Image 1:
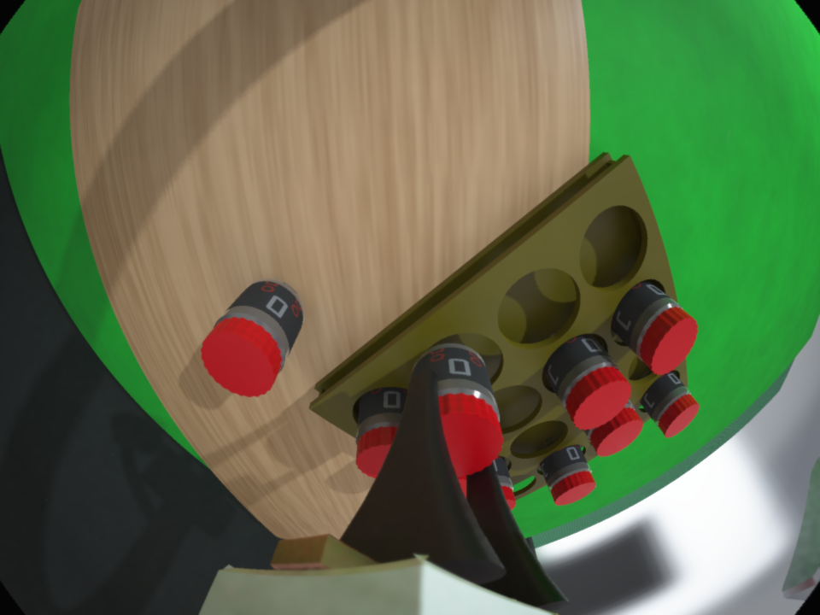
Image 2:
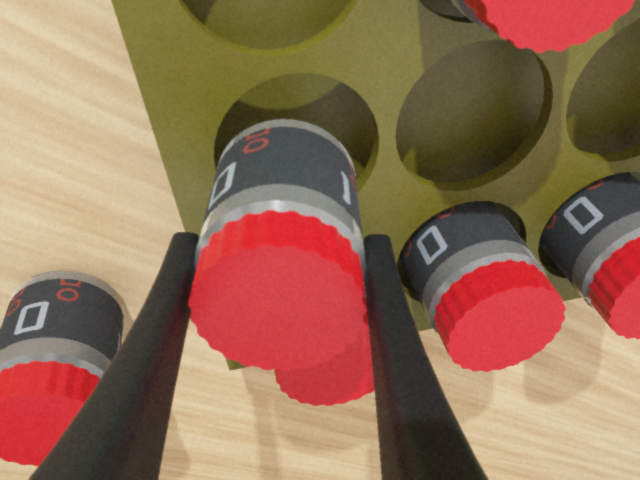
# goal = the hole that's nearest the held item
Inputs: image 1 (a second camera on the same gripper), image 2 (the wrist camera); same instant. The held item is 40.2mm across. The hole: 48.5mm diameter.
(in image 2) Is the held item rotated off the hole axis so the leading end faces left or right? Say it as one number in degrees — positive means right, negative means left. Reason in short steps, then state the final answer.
Leading end at (286, 179)
50 mm back along its center line: (278, 298)
If it were straight, that would be at (317, 297)
The difference has a component of 37.7 px left
At about 4.47 px/mm, that's 37.7 / 4.47 = 8.4 mm
Its back end leans asin(8.4 / 50) = 10° that way, so its leading end points right
Final answer: 10
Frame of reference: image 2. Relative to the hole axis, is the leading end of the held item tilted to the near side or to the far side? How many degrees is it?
3° to the far side
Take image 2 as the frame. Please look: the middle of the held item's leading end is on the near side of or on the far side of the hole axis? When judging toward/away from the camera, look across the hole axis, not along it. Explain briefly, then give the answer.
Image 2: leading end at (286, 179), hole at (298, 154)
Image 1: leading end at (449, 374), hole at (461, 369)
Let g be the gap along the axis, d the offset away from image 2's camera, and s the offset to the right in image 2
s ≈ -5.3 mm
In image 2 it looks 6.0 mm out along the axis: 0.51 g + 0.86 d + 0.03 s = 6.0
In image 1 it looks -7.2 mm across the axis (right is positive): -0.85 d + 0.53 s = -7.2
Solving: g = 3.4 mm, d = 5.2 mm
Final answer: Far side
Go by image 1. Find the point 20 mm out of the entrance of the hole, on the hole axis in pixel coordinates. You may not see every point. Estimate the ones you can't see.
(468, 394)
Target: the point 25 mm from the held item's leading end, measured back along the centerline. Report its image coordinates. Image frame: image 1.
(451, 402)
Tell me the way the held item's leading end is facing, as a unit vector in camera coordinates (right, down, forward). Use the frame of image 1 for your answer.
[0.06, -0.35, 0.94]
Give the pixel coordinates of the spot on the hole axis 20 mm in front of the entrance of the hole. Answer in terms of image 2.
(310, 191)
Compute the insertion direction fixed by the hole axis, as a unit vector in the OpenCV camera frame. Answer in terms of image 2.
[-0.18, -0.63, 0.76]
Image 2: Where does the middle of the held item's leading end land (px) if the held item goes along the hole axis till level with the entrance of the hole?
(285, 173)
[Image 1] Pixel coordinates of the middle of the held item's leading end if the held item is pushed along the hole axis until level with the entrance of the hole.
(448, 370)
